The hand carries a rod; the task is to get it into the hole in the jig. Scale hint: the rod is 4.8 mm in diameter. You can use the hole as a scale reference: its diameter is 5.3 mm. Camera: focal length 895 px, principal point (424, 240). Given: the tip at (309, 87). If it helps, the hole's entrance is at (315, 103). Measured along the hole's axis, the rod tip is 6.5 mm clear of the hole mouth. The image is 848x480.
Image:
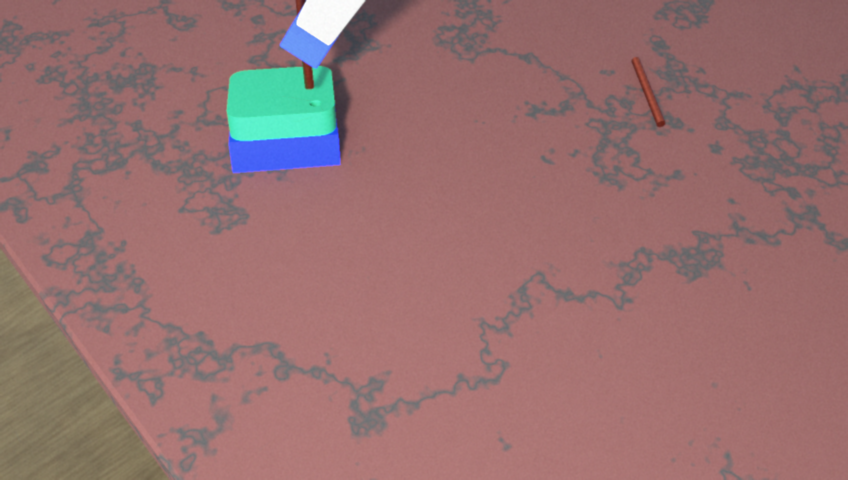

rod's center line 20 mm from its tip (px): (305, 50)
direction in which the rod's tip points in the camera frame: [0.01, 0.79, 0.62]
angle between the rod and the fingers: 34°
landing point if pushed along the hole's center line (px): (310, 99)
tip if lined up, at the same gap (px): (314, 91)
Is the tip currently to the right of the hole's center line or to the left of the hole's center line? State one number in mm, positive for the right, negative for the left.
-2.2
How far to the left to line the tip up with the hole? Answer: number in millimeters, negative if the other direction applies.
-2.2
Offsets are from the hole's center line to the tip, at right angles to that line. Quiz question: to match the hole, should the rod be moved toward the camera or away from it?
Toward it
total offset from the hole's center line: 5.4 mm
